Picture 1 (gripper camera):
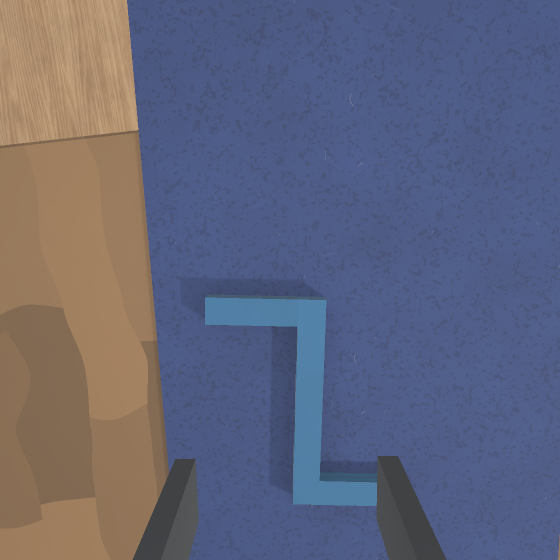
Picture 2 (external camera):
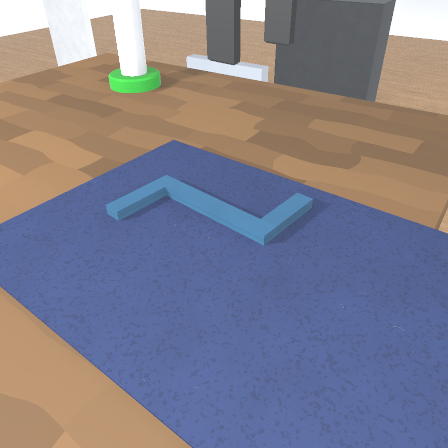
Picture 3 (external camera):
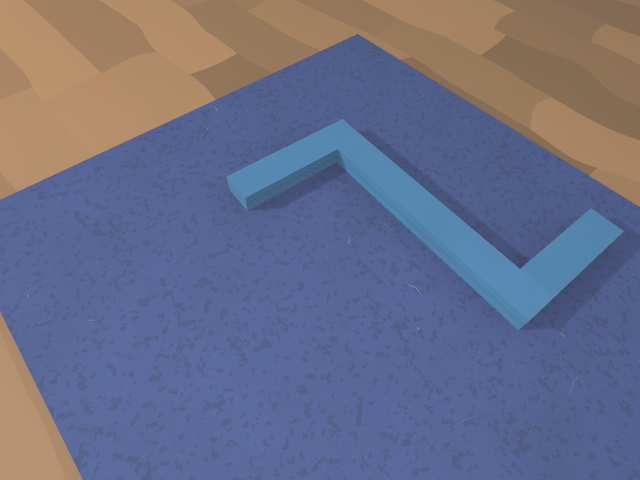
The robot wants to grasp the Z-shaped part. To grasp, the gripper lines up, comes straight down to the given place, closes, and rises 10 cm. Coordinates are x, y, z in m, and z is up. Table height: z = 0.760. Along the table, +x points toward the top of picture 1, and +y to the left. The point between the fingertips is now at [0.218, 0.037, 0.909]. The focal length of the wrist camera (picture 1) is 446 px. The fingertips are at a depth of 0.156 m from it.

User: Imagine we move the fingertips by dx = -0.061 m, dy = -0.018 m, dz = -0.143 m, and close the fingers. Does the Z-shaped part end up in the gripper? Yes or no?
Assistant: Yes

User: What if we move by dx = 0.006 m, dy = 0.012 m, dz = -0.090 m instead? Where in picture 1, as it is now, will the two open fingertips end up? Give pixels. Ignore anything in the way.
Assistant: [207, 375] and [320, 373]

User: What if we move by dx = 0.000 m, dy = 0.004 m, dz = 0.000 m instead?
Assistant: [186, 488] and [364, 486]
